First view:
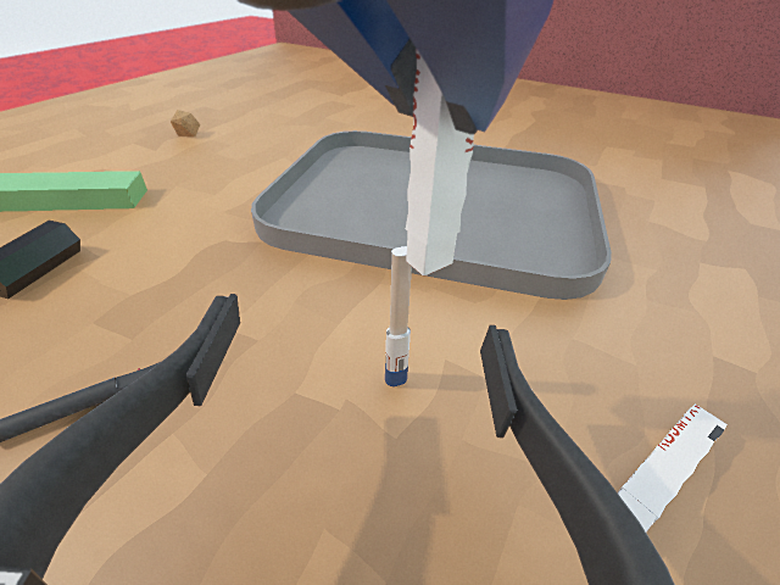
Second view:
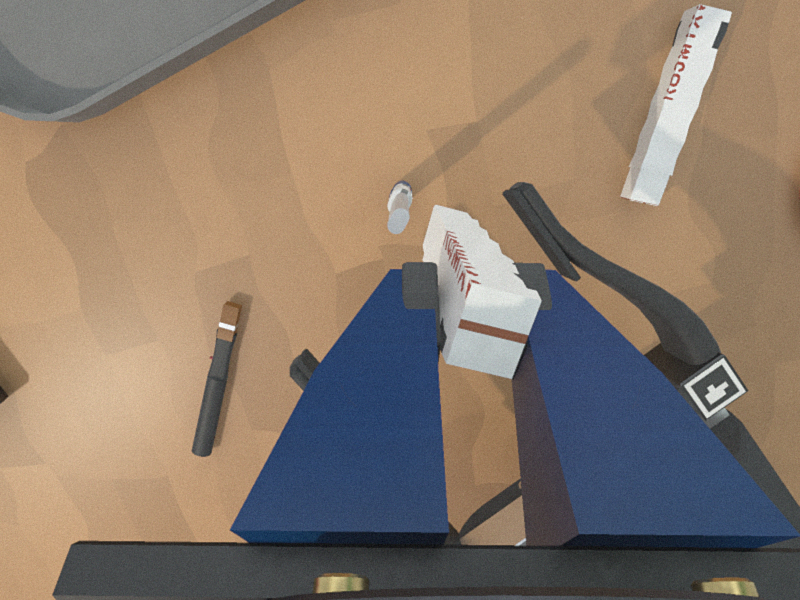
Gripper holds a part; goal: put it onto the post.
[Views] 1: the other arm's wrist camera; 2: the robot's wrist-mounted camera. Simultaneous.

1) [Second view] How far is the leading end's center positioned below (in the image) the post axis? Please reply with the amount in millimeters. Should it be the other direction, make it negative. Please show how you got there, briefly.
Leading end at (445, 230), post at (398, 221)
Gap along the axis ≈ 2.6 mm
Pushed straight on, it lands at (444, 228)
Its miss has a component of 7.5 px down in the image
Scale that way ≈ 3.57 px/mm
Offset = 7.5 / 3.57 = 2.1 mm
Answer: 2.1
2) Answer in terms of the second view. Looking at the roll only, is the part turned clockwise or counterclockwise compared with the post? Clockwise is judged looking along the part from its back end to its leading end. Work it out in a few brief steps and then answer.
Across its leading end, its midline runs from (428, 226) to (462, 234)
Matched to the post, that would run from (429, 221) to (460, 238)
So it's rolled about 14° counterclockwise
Answer: Counterclockwise
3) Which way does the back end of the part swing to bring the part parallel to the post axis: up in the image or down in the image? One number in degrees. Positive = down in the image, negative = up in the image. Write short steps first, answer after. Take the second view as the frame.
Leading end at (445, 230)
50 mm back along its center line: (471, 287)
If it were straight, that would be at (467, 282)
The difference has a component of 4.3 px down in the image
At about 5.47 px/mm, that's 4.3 / 5.47 = 0.8 mm
Its back end leans asin(0.8 / 50) = 1° that way, so its leading end points up in the image
Answer: -1
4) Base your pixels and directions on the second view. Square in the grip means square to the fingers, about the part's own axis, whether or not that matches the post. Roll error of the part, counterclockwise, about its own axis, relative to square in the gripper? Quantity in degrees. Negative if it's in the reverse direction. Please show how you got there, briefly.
Across its leading end, its midline runs from (428, 226) to (462, 234)
Square in the fingers, that would run from (427, 230) to (462, 230)
So it's rolled about 14° clockwise
Answer: -14
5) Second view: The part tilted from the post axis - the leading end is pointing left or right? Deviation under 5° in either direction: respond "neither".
neither
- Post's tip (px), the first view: (402, 251)
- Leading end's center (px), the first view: (429, 262)
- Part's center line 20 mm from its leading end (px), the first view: (434, 209)
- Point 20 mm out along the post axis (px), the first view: (405, 199)
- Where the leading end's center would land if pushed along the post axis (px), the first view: (428, 269)
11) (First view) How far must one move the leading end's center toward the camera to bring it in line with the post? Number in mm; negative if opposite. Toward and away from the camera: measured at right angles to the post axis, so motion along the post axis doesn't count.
-9.2
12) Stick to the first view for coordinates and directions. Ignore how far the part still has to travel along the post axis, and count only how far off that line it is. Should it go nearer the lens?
No
